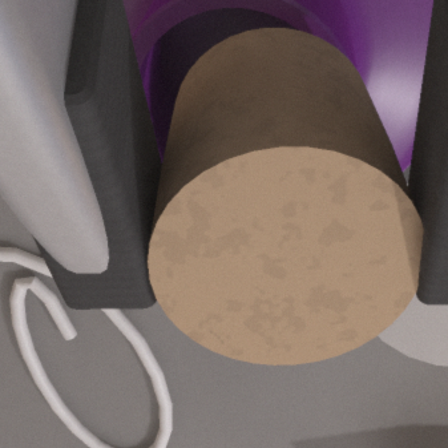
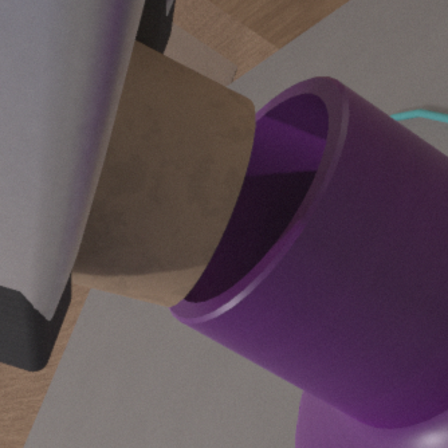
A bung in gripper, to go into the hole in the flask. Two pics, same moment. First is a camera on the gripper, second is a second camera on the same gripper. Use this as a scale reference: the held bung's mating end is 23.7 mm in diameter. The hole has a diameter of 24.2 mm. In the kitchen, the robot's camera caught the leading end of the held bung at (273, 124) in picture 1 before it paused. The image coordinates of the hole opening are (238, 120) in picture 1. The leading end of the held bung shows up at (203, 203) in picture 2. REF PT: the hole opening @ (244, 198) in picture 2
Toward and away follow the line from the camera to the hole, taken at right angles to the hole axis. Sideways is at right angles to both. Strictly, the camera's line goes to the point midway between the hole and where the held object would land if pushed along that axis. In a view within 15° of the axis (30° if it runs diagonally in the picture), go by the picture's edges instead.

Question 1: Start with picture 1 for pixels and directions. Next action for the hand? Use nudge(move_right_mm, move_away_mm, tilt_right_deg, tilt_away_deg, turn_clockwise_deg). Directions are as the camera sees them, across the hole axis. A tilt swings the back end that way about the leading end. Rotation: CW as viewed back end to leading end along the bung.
nudge(-3.9, 2.0, -6, -10, 0)
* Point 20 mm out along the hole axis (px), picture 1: (225, 193)
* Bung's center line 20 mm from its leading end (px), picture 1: (285, 238)
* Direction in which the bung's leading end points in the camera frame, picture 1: [-0.09, -0.75, 0.66]
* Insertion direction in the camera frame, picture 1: [-0.01, -0.60, 0.80]
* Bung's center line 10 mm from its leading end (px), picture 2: (108, 168)
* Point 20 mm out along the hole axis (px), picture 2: (80, 96)
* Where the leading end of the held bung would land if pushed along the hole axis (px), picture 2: (242, 227)
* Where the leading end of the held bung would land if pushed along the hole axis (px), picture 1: (274, 109)
